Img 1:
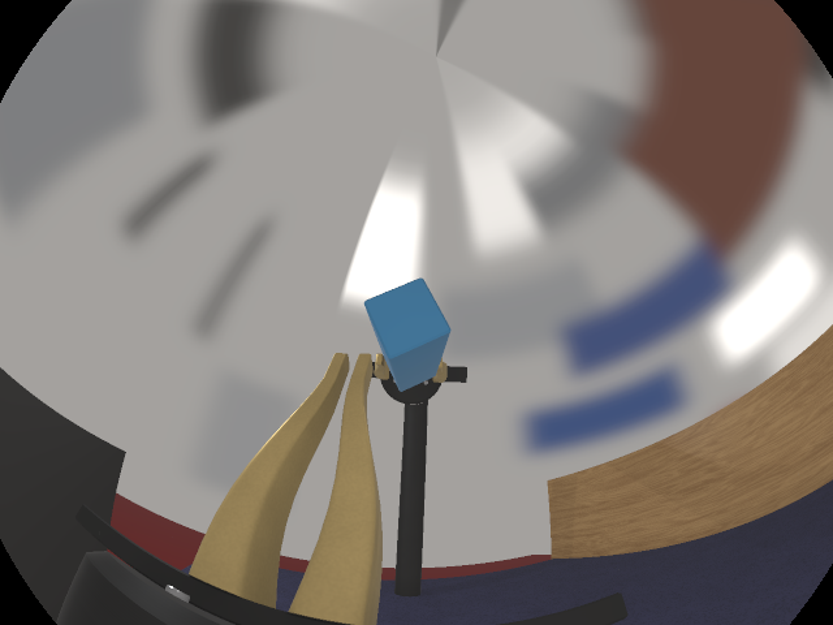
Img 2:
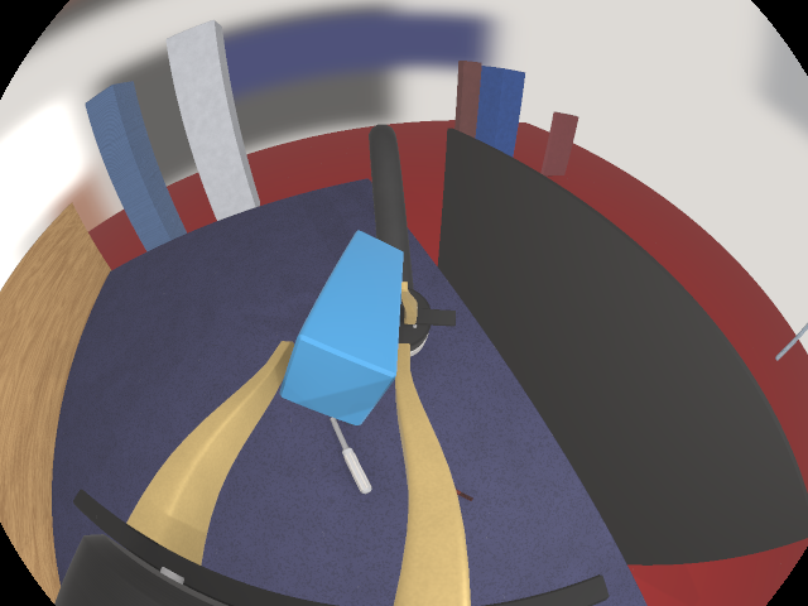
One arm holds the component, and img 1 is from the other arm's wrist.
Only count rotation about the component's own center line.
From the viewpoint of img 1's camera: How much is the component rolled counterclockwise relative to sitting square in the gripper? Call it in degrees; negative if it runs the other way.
28

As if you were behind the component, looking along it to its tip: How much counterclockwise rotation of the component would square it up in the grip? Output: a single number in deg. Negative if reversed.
28
